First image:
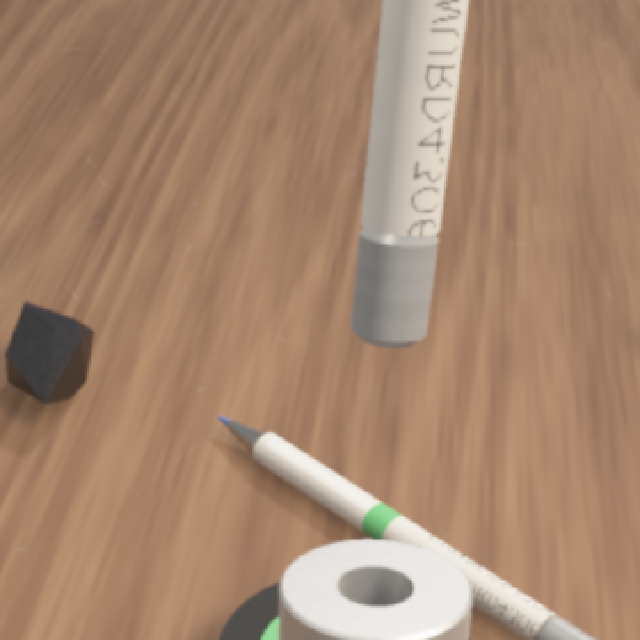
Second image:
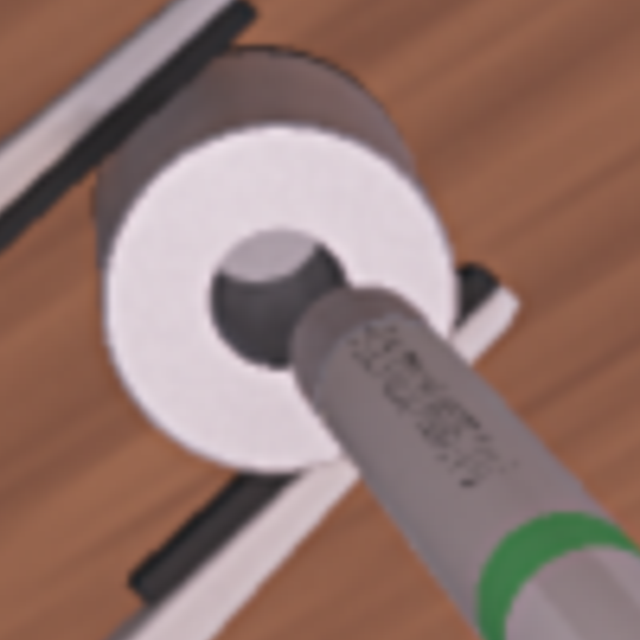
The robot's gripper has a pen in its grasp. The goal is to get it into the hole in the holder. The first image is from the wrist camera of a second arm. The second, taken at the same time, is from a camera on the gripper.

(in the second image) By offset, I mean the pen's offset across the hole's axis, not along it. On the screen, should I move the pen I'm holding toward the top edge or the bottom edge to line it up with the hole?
bottom

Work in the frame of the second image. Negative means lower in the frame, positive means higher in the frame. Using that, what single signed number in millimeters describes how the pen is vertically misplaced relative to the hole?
+2.3 mm

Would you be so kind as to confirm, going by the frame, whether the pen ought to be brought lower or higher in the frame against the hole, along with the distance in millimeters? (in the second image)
Lower, 2.3 mm

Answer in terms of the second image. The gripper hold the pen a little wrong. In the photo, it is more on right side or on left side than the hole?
Right side

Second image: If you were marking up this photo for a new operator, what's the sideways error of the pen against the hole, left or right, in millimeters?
Right, 3.1 mm

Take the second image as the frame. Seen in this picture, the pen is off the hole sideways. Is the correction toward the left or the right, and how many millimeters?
Toward the left, 3.1 mm

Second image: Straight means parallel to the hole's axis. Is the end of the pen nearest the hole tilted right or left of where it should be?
left

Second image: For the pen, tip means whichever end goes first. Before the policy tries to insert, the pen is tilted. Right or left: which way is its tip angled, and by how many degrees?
Left, 6 degrees
